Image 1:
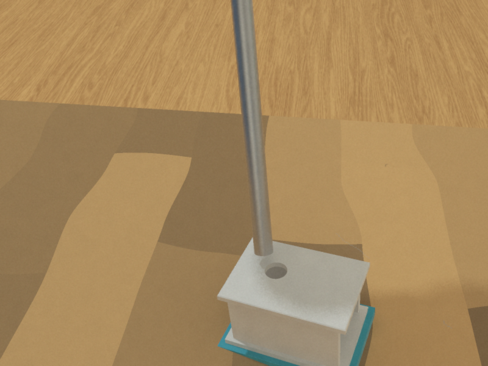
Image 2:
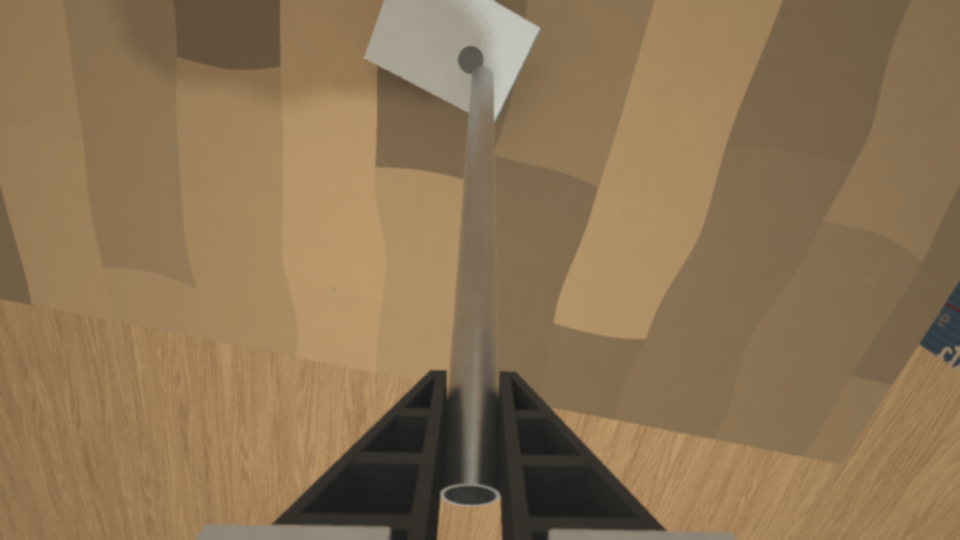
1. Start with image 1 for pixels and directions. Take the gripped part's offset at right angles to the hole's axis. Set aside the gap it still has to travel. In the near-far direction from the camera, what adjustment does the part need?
Move it nearer the camera.

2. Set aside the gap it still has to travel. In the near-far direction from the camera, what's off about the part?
It's too far from the camera.

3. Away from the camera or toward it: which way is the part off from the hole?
away

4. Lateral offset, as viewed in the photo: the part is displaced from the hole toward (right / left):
Left

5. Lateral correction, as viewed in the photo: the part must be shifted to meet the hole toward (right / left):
Right

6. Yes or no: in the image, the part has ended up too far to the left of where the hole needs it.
Yes

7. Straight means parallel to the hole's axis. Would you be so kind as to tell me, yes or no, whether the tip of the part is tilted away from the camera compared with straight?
No
